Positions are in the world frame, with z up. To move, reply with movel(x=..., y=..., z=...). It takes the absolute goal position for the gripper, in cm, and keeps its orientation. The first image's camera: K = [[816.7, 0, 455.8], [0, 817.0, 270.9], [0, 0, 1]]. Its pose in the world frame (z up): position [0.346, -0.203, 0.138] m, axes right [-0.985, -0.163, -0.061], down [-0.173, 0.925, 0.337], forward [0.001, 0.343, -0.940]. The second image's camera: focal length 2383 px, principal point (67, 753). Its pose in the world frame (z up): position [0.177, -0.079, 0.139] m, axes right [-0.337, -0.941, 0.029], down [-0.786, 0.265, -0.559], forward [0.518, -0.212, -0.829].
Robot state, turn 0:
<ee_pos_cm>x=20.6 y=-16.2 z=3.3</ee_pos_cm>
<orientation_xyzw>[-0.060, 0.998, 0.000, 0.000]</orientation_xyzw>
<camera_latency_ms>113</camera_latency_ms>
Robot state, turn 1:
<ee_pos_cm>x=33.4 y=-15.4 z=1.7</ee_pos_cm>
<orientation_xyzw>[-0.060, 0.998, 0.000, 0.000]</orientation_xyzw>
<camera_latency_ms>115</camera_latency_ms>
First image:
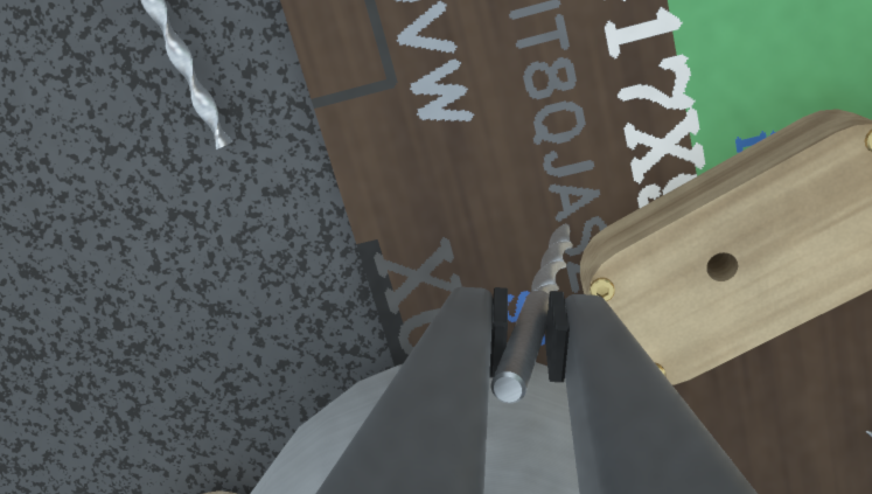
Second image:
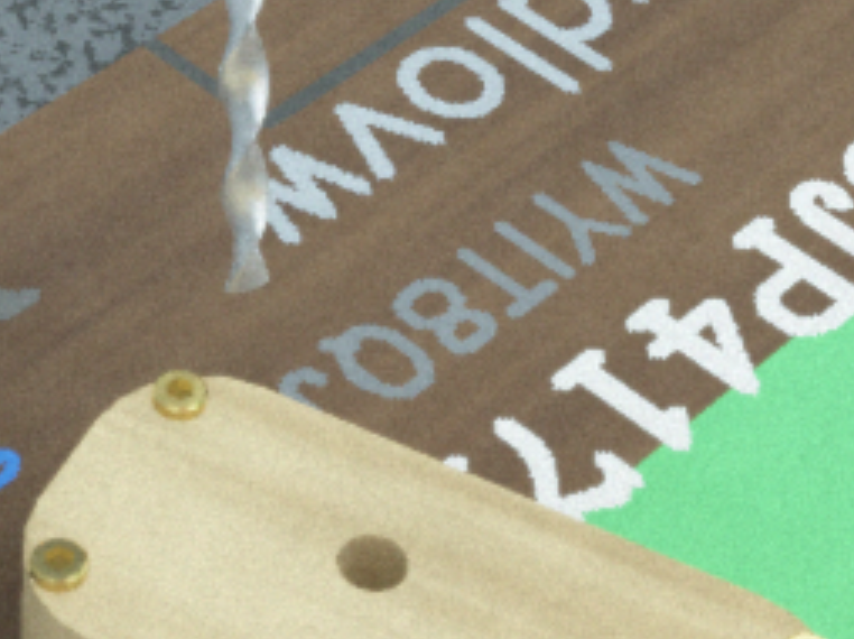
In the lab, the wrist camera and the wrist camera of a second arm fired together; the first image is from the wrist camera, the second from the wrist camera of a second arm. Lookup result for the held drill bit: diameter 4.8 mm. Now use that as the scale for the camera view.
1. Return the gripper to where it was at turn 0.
movel(x=20.6, y=-16.2, z=3.3)
